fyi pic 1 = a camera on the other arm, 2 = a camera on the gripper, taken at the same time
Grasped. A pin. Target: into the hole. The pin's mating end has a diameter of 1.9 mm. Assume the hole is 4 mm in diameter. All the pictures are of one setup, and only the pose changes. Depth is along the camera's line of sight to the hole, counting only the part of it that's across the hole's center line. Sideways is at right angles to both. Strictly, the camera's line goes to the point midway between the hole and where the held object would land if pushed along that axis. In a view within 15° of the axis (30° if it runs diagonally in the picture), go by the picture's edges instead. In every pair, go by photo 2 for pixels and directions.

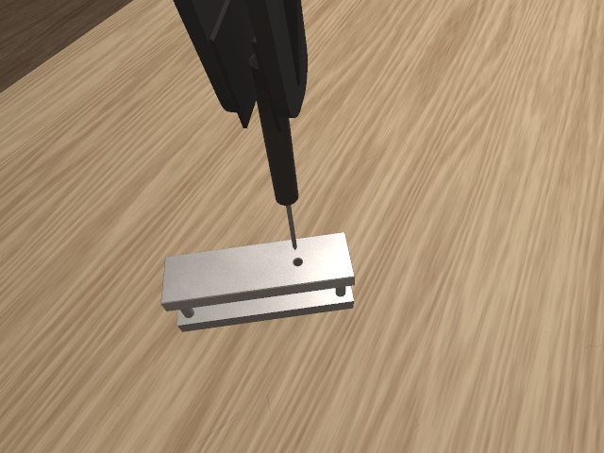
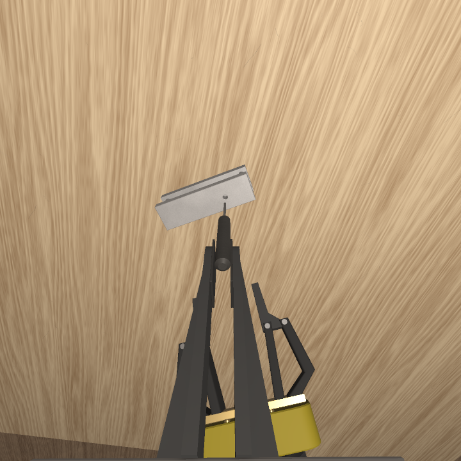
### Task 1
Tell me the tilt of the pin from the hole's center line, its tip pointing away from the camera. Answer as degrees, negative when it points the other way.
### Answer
0
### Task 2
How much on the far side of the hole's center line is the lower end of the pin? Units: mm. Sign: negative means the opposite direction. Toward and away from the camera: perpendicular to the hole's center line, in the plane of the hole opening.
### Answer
0.5
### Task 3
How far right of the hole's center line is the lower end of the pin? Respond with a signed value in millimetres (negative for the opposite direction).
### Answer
0.0
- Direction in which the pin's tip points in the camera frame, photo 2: [0.00, -0.46, 0.89]

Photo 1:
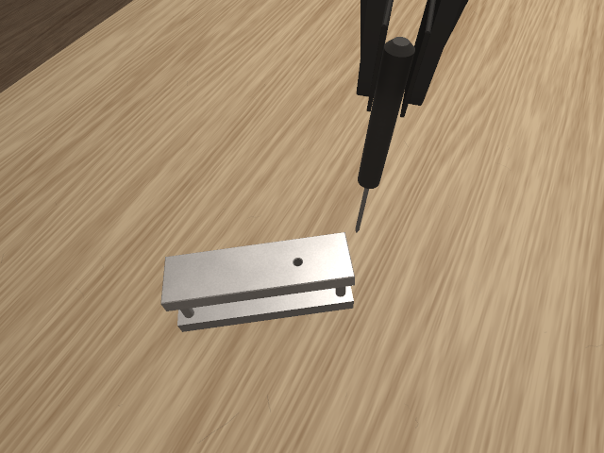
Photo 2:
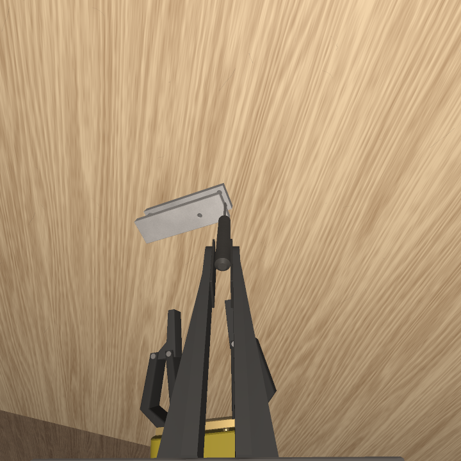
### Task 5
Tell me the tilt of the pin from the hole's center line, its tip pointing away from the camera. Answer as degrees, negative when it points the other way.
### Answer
2
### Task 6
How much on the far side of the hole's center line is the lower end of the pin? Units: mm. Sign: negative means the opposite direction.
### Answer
-24.0
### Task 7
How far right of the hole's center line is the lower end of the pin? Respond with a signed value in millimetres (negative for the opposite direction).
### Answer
15.8
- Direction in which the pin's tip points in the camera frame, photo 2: [0.00, -0.46, 0.89]

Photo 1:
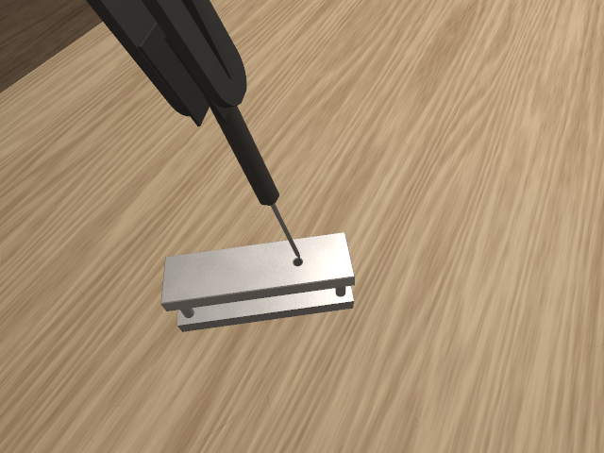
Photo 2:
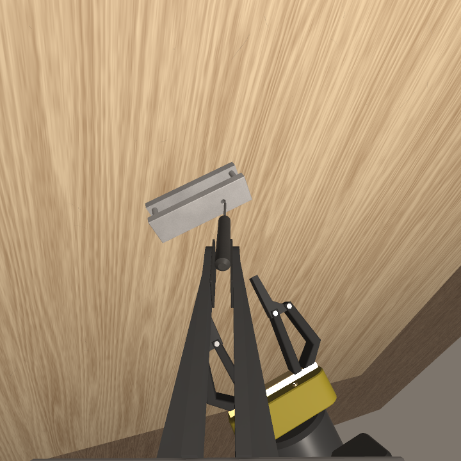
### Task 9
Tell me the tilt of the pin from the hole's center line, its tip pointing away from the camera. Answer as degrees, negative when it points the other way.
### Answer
17
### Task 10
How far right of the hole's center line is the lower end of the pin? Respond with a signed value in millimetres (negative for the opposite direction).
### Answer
1.2
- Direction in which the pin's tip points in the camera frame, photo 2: [0.00, -0.46, 0.89]

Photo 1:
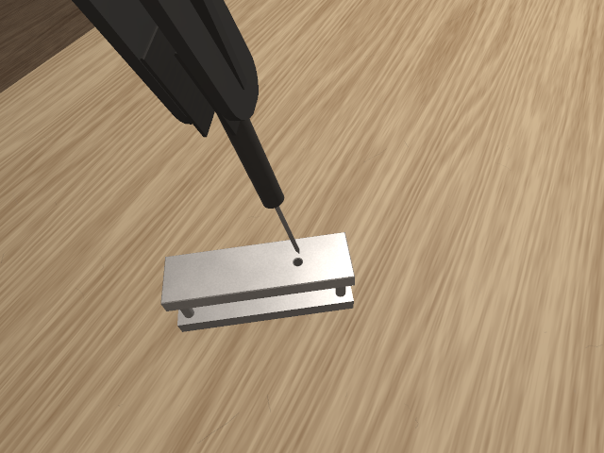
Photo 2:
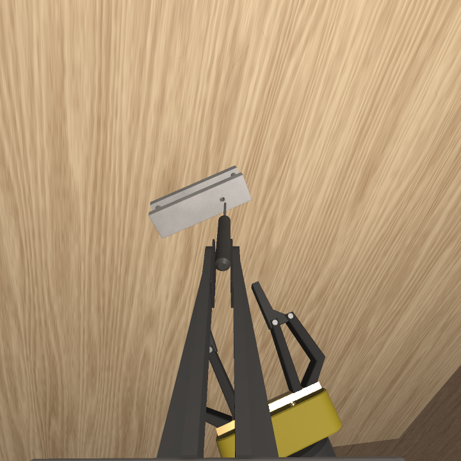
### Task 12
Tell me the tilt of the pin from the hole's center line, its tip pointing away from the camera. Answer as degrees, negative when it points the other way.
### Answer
5
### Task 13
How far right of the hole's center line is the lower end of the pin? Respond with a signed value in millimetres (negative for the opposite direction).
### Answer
1.2
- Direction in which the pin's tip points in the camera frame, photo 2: [0.00, -0.46, 0.89]
